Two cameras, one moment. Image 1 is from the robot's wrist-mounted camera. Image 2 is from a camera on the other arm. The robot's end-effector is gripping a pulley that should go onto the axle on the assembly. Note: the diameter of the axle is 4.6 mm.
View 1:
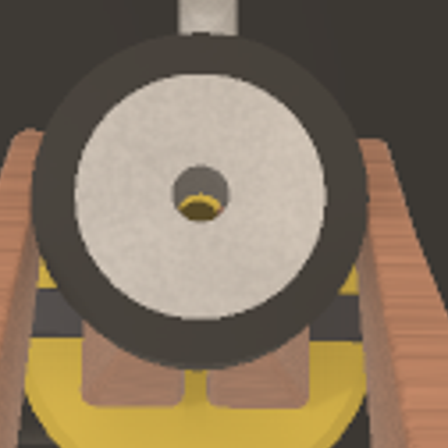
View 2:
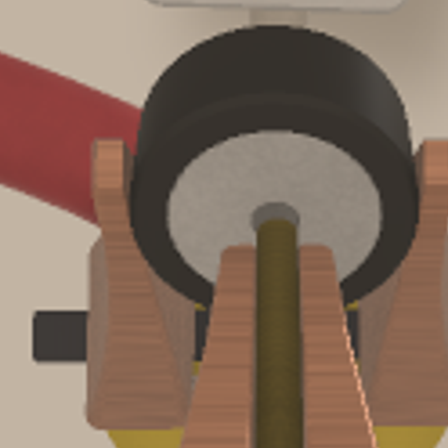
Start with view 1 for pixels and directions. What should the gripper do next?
It's lined up and straight, so slide it straight on.
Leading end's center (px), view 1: (200, 219)
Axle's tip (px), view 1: (198, 220)
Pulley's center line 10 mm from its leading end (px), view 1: (200, 202)
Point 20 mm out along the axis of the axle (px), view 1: (198, 184)
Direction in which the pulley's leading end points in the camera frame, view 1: [-0.05, 0.19, 0.98]
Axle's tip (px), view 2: (277, 234)
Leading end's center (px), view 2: (275, 221)
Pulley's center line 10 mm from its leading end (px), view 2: (274, 168)
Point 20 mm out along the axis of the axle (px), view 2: (276, 130)
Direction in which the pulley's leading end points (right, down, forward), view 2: [0.03, 0.69, -0.72]
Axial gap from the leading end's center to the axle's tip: 0.0027 m
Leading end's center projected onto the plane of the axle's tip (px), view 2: (275, 236)
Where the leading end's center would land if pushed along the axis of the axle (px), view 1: (200, 223)
